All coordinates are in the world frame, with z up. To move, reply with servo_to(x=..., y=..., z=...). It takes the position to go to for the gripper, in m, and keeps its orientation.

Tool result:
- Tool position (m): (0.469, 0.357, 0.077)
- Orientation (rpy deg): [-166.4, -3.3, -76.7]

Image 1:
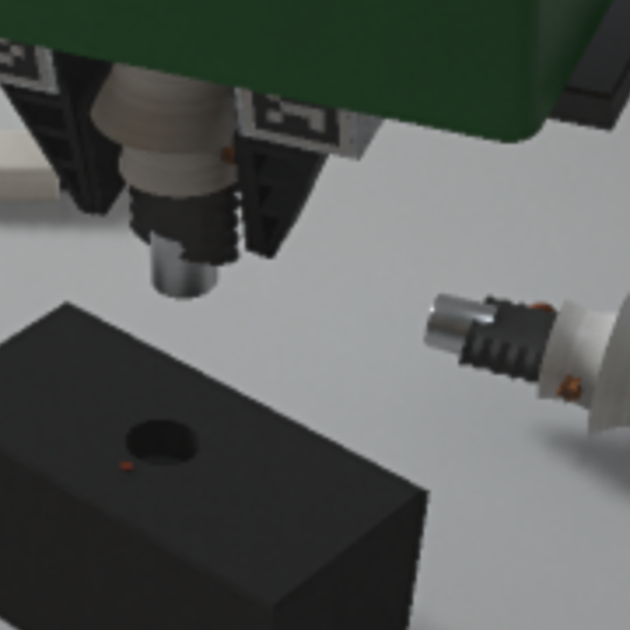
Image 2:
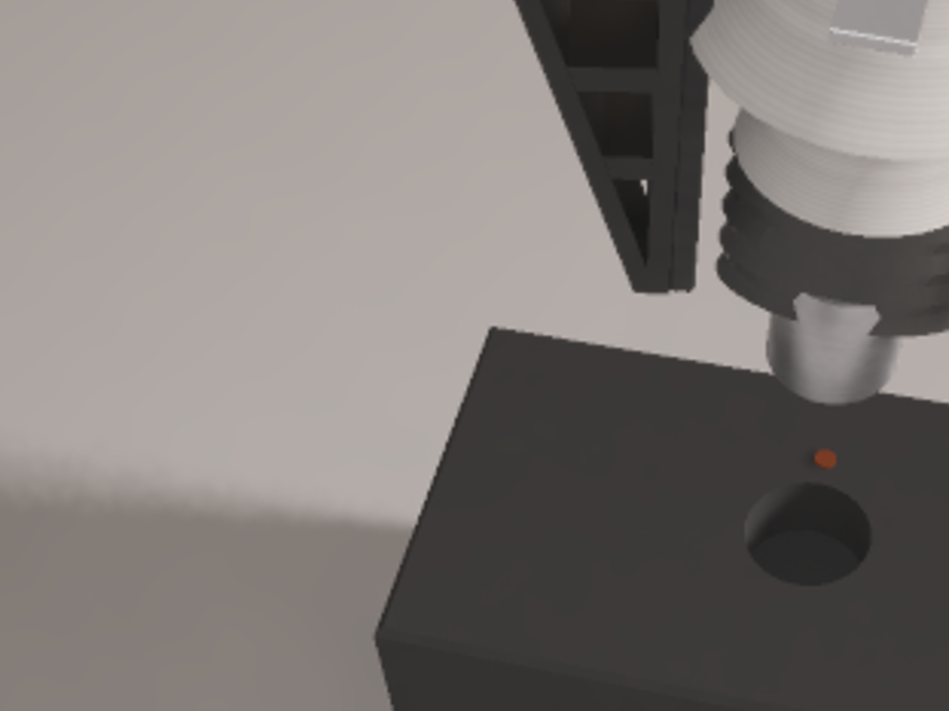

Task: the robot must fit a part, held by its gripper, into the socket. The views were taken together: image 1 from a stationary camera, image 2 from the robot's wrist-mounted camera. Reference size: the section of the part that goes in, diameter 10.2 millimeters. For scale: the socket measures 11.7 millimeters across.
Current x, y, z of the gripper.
(0.469, 0.357, 0.077)
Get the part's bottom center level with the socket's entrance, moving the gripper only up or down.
servo_to(x=0.469, y=0.357, z=0.048)
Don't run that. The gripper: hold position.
servo_to(x=0.469, y=0.357, z=0.077)
